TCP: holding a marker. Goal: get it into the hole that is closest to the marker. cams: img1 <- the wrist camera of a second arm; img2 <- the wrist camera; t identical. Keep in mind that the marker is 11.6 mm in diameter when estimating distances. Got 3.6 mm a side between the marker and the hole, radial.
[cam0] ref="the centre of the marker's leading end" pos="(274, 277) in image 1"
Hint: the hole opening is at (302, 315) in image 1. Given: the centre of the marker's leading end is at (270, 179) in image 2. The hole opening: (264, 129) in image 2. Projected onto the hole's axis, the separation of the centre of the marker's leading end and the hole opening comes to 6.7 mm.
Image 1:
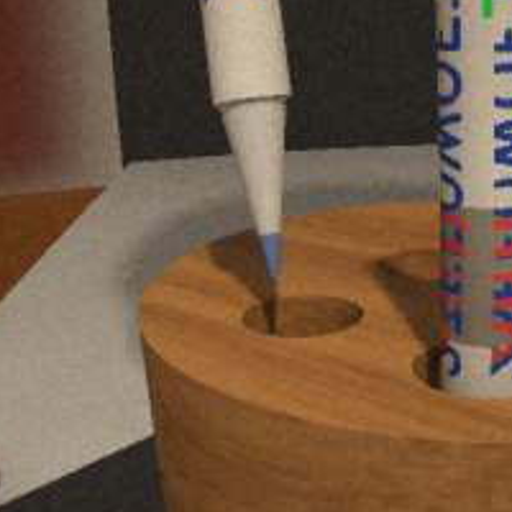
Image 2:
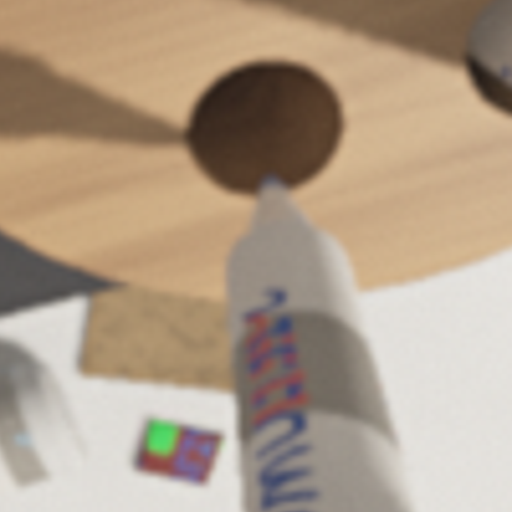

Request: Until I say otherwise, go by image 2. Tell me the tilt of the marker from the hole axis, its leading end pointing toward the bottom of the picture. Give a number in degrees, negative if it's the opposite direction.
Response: 1
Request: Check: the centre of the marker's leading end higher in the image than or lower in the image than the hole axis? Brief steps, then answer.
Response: Leading end at (270, 179), hole at (264, 129)
Gap along the axis ≈ 6.7 mm
Pushed straight in, it lands at (255, 158)
Its miss has a component of 29.7 px toward the bottom of the picture
Scale that way ≈ 7.49 px/mm
Offset = 29.7 / 7.49 = 4.0 mm
Final answer: lower
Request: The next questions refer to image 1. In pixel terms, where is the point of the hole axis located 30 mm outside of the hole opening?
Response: (291, 119)
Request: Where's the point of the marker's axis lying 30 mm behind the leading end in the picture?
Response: (249, 78)
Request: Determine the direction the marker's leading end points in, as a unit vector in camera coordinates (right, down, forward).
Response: [0.12, 0.97, 0.20]
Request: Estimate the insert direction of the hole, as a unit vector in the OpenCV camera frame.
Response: [0.05, 0.92, 0.39]
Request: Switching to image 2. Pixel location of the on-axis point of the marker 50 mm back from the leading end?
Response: (306, 389)
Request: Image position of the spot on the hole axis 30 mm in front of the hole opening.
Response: (345, 234)
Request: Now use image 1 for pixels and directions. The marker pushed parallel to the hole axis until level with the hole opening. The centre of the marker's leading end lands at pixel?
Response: (277, 319)
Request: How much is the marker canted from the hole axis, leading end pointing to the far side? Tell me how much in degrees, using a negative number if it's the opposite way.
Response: -11
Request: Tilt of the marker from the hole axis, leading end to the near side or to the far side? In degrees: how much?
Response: near side, 11 deg
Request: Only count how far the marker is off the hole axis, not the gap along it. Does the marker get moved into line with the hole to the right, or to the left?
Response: right
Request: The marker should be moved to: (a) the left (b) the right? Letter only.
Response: b
